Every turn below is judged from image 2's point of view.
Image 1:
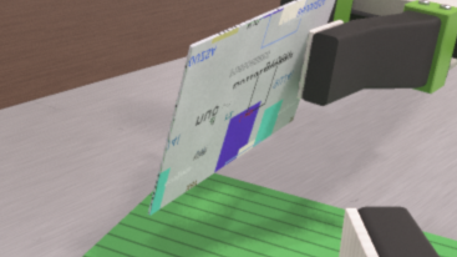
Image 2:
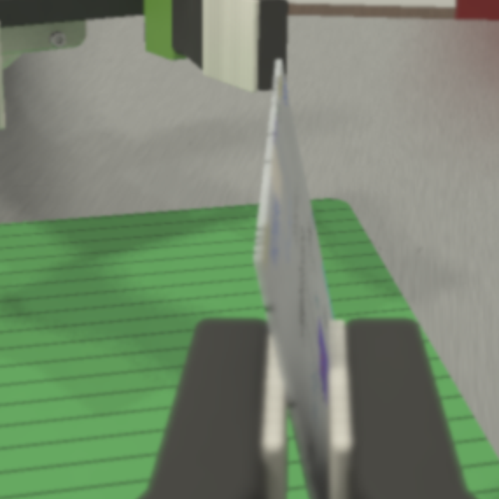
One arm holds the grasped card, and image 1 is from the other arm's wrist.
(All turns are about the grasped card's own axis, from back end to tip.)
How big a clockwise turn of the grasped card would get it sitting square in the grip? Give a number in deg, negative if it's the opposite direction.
11
